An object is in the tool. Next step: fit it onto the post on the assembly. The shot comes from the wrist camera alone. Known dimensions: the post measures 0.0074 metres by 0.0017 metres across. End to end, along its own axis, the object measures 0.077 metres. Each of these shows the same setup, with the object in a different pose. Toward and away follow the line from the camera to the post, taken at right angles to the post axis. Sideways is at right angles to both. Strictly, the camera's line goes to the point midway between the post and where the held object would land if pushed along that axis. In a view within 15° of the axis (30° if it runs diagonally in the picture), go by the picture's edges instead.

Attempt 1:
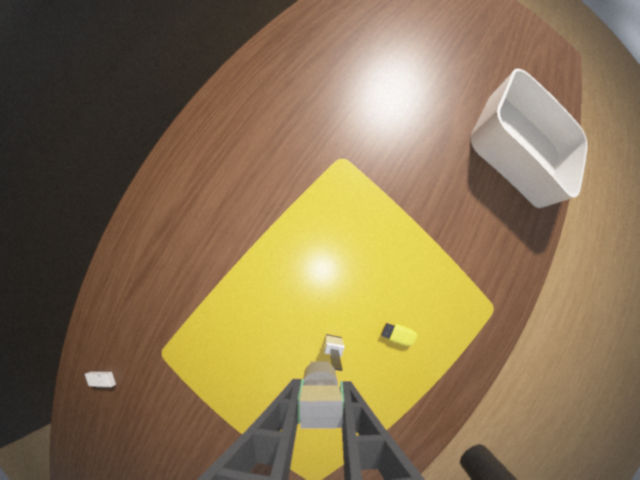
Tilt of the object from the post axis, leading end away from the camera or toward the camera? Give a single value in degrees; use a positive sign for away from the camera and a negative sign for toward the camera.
+5
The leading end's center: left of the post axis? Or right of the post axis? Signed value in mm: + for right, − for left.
-11.8
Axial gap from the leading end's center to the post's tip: 1.0 mm

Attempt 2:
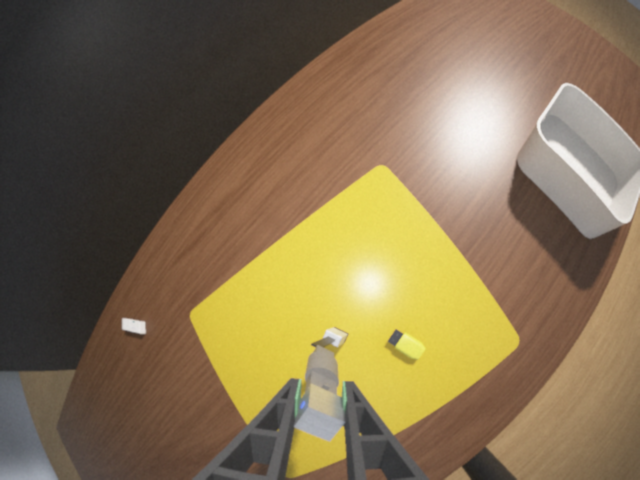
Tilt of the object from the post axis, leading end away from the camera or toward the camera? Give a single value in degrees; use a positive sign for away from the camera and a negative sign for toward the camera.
+5
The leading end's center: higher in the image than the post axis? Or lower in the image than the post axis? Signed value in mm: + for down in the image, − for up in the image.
+6.3
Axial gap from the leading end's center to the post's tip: 4.6 mm

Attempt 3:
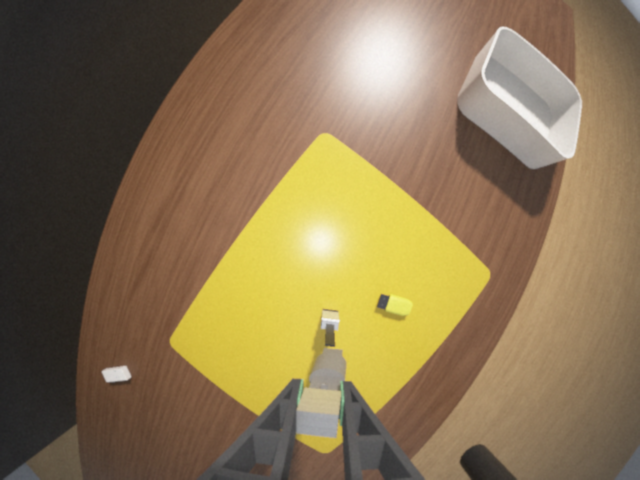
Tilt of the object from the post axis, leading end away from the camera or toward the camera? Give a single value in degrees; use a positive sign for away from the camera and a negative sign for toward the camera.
+1
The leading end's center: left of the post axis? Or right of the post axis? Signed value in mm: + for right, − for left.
+2.0
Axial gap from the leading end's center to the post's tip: 11.5 mm

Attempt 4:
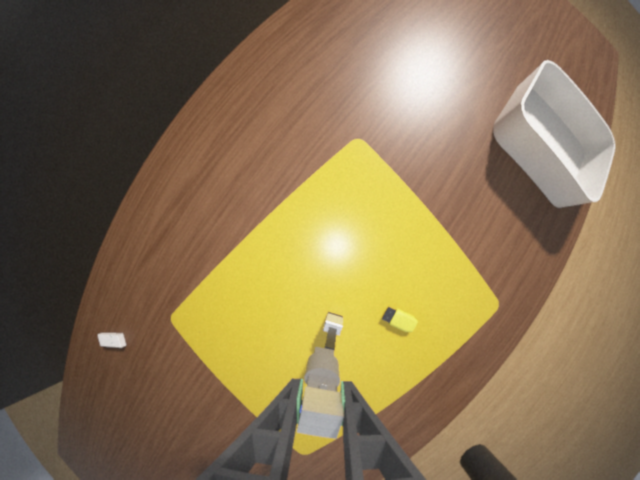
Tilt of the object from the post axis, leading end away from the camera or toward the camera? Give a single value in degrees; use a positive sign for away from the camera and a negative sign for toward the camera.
-1
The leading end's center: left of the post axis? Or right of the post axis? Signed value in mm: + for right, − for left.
-3.6
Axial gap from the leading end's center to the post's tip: 10.3 mm

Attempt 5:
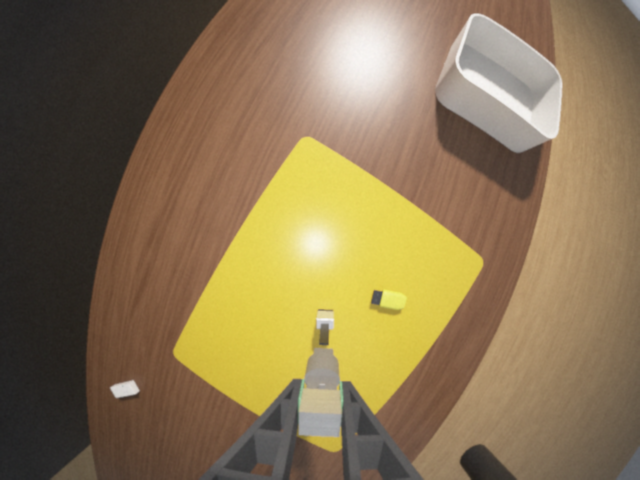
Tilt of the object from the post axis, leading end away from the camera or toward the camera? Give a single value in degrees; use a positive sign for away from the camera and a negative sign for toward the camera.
0
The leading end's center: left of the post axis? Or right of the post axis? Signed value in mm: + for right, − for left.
0.0
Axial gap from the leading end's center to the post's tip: 15.3 mm

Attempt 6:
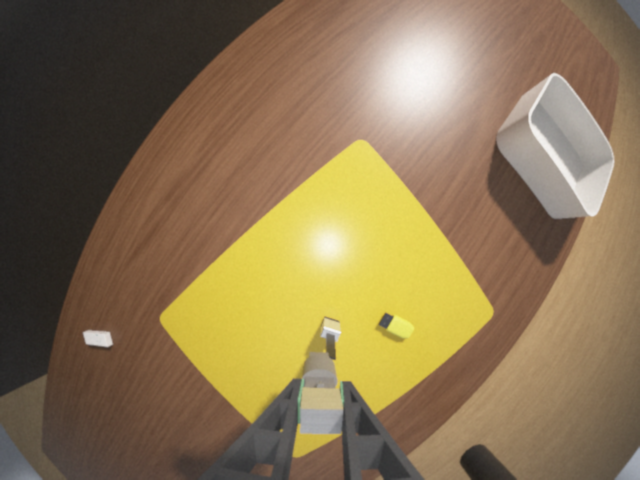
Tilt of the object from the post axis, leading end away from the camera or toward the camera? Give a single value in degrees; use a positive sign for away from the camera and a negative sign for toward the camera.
+4
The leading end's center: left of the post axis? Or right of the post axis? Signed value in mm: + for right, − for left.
-8.2
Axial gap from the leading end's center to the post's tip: 4.3 mm

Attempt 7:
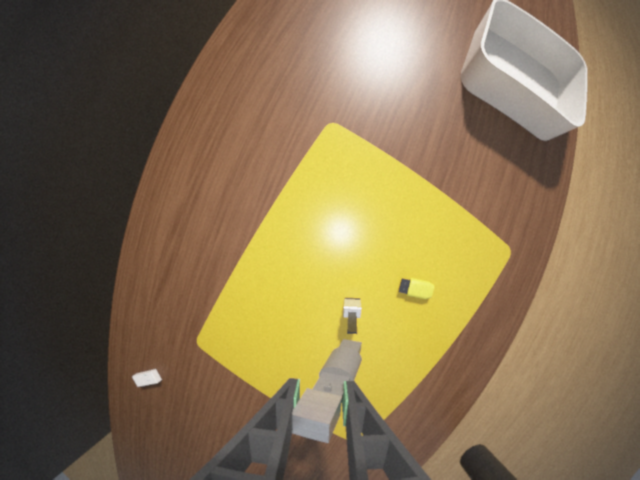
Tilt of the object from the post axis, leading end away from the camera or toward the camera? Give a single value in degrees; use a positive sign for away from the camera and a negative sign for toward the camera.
-6
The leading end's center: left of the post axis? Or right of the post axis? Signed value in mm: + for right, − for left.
0.0
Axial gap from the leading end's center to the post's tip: 16.7 mm

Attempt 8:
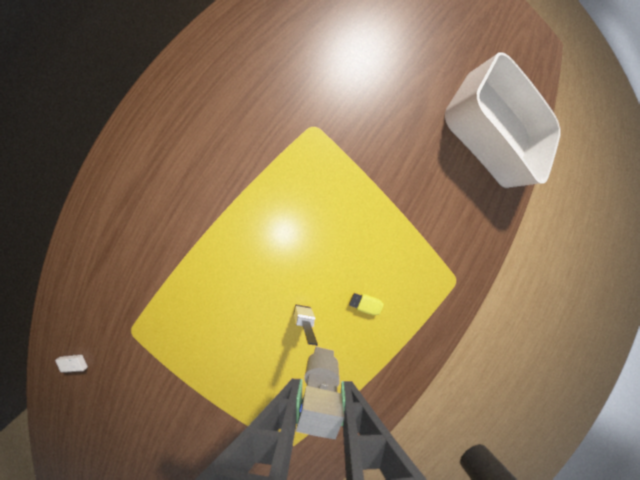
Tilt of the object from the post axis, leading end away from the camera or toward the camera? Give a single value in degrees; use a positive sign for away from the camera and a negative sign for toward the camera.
+6
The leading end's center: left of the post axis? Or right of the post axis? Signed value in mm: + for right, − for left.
+4.8
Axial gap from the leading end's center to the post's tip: 12.5 mm
